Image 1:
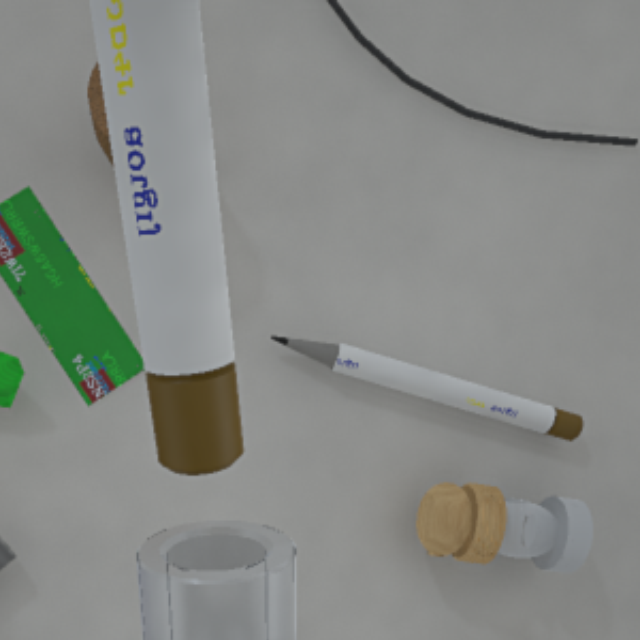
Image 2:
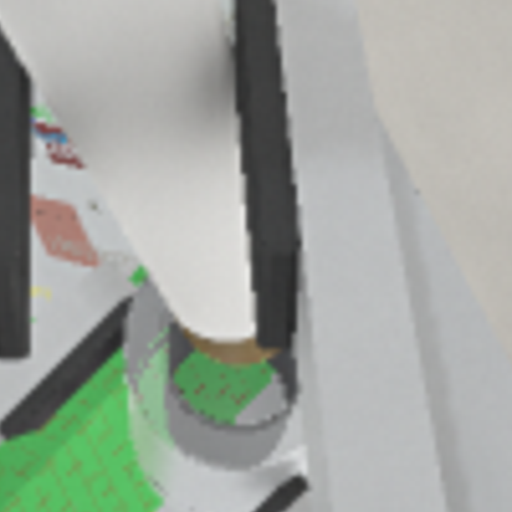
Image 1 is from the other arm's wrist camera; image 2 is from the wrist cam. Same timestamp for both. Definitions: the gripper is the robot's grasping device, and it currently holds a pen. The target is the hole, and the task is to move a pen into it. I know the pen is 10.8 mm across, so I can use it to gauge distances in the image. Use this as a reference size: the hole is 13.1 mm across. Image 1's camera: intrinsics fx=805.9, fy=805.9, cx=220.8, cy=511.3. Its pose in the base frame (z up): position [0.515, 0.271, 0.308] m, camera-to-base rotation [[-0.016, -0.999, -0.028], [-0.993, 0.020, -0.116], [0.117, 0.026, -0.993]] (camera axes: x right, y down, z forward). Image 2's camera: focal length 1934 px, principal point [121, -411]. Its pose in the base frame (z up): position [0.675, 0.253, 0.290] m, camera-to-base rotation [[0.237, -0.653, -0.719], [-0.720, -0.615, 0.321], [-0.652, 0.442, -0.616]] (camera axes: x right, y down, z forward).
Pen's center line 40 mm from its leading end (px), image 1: [157, 105]
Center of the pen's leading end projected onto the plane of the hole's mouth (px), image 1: [205, 545]
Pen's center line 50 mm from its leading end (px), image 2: [174, 149]
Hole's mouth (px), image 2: [237, 345]
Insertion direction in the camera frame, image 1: [0.03, 0.94, 0.34]
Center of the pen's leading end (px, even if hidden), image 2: [240, 301]
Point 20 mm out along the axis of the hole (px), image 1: [210, 394]
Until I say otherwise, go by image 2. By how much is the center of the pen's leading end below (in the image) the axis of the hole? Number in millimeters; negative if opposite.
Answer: -1.7
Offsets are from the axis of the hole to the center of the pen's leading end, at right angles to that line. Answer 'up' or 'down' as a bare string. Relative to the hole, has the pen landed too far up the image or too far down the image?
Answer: up
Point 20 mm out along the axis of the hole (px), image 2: [246, 301]
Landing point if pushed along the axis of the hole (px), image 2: [235, 326]
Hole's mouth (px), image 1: [216, 547]
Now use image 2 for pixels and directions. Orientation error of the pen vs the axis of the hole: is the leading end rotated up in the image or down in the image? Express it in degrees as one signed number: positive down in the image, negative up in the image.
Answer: 0
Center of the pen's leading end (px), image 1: [201, 461]
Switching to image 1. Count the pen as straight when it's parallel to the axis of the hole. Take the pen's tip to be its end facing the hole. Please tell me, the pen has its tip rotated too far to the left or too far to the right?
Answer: Too far to the right.
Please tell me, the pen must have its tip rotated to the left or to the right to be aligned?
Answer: To the left.
